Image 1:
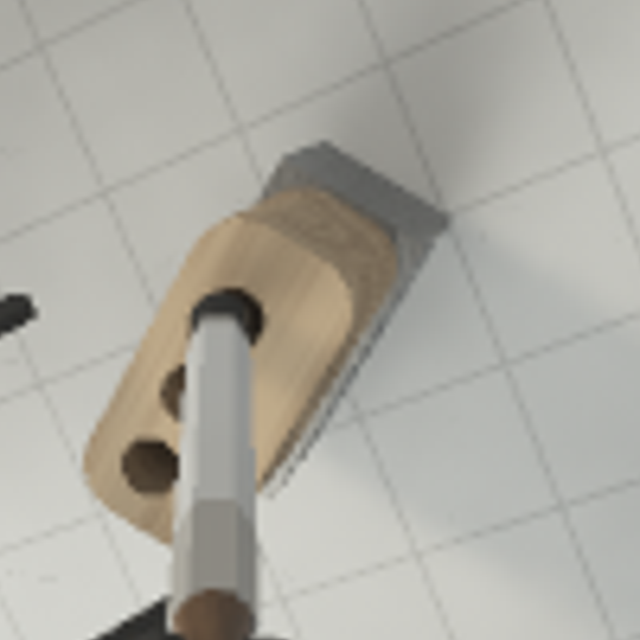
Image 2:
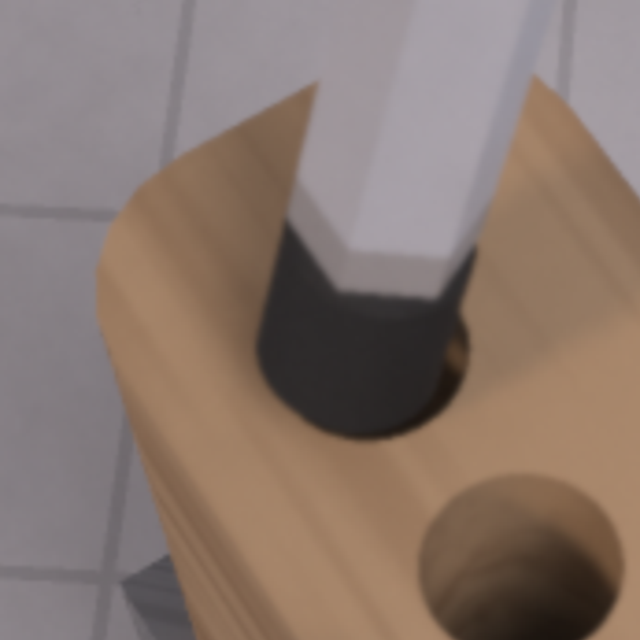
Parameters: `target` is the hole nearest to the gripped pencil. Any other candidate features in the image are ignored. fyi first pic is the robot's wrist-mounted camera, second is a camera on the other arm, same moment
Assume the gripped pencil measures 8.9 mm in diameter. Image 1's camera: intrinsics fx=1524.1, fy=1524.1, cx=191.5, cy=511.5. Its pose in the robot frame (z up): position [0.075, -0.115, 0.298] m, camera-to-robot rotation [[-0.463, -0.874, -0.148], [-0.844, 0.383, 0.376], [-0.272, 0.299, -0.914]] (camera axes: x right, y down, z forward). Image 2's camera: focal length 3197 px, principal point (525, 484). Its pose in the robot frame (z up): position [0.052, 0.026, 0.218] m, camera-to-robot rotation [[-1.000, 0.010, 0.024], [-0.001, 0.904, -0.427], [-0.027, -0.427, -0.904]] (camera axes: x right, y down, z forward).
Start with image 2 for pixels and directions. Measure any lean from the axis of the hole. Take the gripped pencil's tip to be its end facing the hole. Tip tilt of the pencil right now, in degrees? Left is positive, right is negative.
+15°

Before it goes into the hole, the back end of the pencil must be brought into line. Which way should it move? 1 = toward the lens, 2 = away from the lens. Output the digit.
1

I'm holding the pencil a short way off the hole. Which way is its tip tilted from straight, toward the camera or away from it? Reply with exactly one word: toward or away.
toward

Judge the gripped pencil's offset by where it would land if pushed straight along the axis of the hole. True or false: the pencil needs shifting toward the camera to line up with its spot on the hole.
False

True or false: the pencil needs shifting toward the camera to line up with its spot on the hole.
False
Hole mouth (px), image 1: (233, 320)
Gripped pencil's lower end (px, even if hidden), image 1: (219, 318)
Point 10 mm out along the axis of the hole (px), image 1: (216, 332)
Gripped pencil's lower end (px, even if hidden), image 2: (344, 367)
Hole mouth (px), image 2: (370, 351)
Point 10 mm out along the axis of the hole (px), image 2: (355, 249)
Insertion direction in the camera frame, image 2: [0.03, 0.43, 0.90]
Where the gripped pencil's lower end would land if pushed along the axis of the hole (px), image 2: (346, 378)
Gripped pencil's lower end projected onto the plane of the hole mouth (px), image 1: (221, 317)
